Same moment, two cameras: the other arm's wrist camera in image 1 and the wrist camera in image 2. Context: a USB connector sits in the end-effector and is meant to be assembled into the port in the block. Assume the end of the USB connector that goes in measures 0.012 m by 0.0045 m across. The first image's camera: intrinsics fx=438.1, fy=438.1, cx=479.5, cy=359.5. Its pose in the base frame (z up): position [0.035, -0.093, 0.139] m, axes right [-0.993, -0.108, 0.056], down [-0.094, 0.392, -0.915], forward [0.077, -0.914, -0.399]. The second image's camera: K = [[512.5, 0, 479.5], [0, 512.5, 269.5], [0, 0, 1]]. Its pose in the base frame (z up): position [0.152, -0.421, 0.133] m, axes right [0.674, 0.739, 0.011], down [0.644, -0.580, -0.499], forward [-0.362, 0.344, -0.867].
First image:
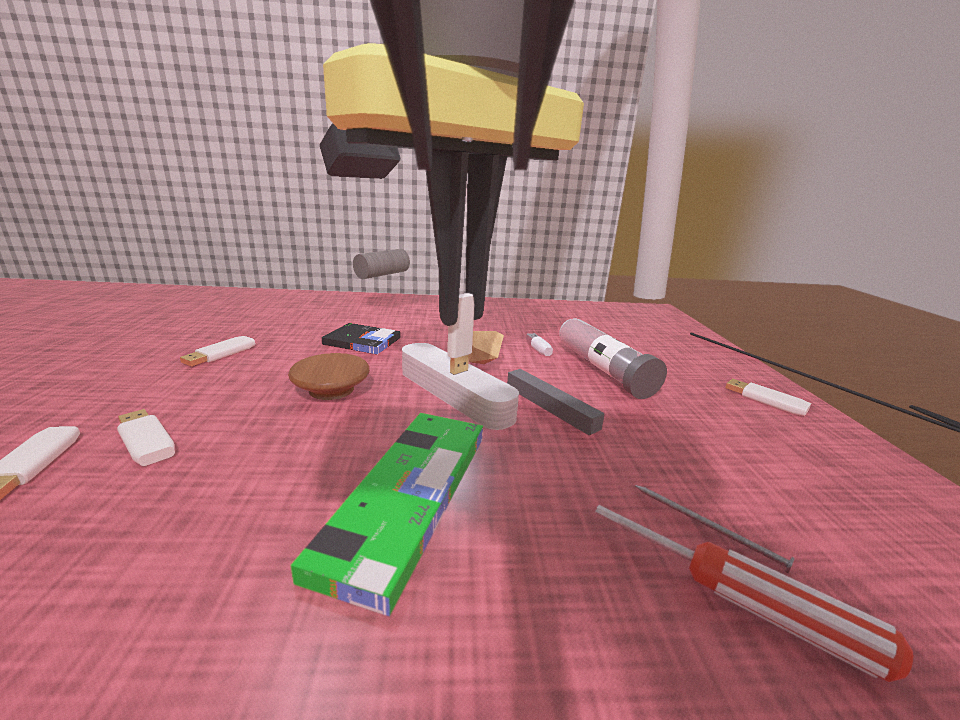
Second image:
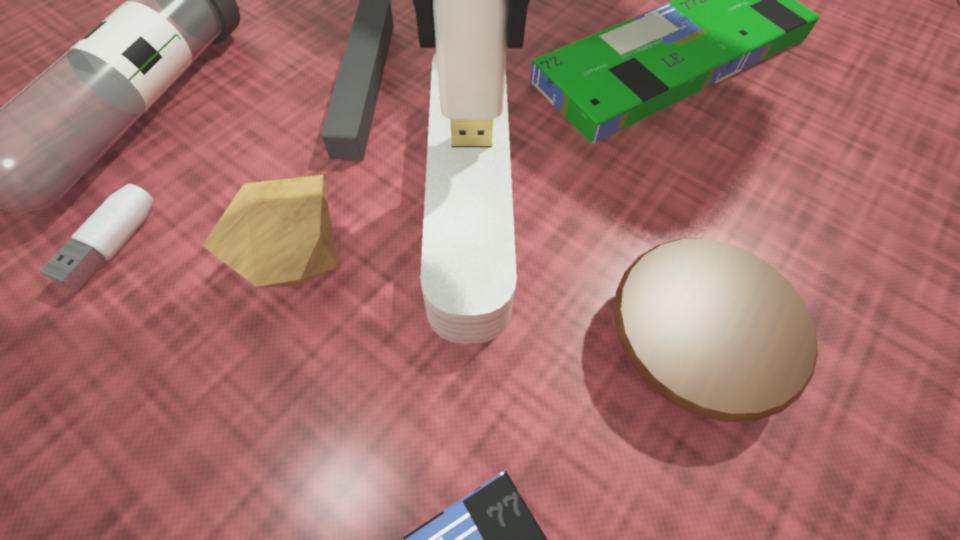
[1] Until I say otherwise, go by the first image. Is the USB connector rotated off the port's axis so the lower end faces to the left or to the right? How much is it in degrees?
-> 0°
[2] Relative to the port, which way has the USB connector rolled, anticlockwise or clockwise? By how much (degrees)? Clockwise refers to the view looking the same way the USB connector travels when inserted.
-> 0°
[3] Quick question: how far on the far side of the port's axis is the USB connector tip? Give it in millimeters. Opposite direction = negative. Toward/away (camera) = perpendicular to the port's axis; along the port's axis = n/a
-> 0
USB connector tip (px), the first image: [459, 371]
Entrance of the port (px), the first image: [459, 371]
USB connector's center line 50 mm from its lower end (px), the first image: [462, 296]
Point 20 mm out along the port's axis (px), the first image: [460, 342]
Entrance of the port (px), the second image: [471, 141]
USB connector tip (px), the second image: [471, 141]
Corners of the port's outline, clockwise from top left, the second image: [451, 135], [492, 135], [492, 147], [451, 147]
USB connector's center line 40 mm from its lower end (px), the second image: [471, 17]
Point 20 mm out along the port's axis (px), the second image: [471, 87]
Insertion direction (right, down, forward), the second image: [-0.01, 0.50, 0.87]
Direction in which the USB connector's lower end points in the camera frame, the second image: [-0.01, 0.50, 0.87]
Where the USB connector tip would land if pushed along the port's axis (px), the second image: [471, 141]
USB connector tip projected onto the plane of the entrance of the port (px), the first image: [459, 371]
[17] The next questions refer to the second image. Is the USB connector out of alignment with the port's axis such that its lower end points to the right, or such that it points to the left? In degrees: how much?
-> 0°
